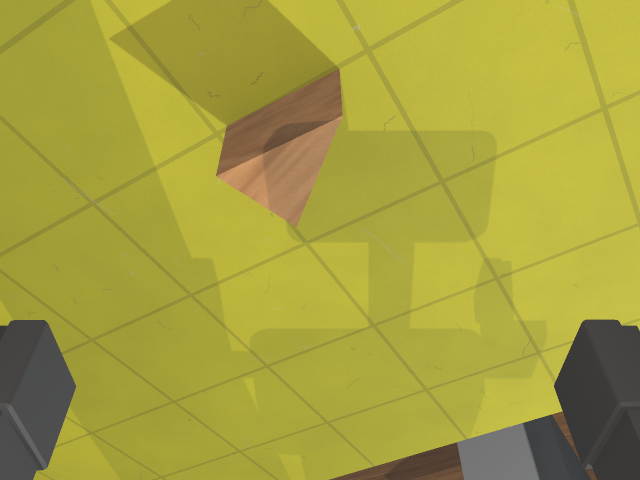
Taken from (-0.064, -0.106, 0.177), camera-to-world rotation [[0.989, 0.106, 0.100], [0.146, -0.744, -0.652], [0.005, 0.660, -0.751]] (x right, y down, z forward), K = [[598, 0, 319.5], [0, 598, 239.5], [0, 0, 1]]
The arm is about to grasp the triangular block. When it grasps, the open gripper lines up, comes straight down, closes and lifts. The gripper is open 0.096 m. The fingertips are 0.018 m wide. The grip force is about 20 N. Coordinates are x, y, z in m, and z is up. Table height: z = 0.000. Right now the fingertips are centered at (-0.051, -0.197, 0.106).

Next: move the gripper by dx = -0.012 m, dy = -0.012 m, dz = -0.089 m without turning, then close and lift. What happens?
It's held firmly, and lifts cleanly.
